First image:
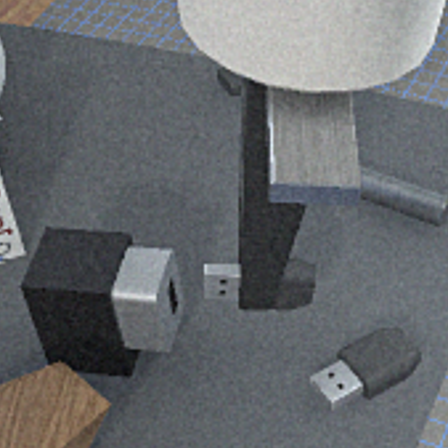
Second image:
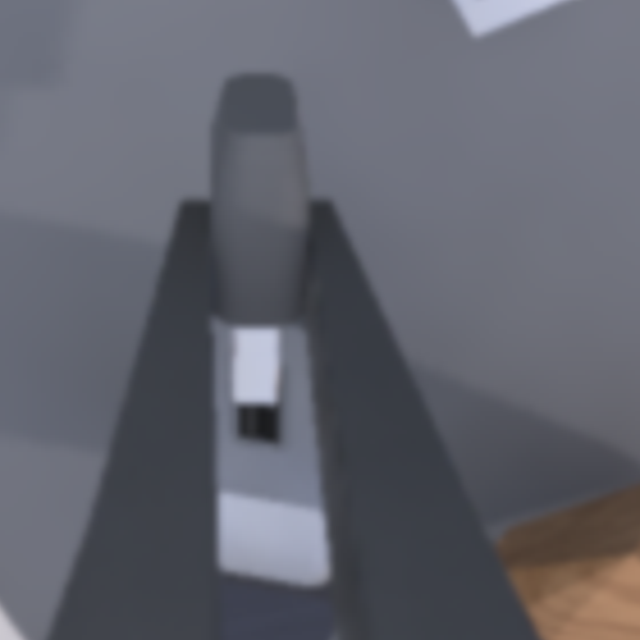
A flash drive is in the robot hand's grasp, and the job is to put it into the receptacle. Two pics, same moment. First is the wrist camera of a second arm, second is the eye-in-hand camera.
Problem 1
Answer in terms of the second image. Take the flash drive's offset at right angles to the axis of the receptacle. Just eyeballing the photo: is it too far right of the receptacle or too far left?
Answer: It's too far left.
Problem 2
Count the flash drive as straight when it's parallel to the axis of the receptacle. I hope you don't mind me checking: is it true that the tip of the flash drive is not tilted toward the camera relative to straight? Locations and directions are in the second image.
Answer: No
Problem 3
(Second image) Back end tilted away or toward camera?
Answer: away
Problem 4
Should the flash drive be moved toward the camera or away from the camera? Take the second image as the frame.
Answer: away from the camera
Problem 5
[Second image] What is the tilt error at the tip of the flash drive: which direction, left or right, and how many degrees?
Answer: Right, 15°
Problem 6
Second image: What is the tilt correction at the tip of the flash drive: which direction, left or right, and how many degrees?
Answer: Left, 15°
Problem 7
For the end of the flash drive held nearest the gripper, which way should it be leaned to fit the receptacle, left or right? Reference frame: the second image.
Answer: right
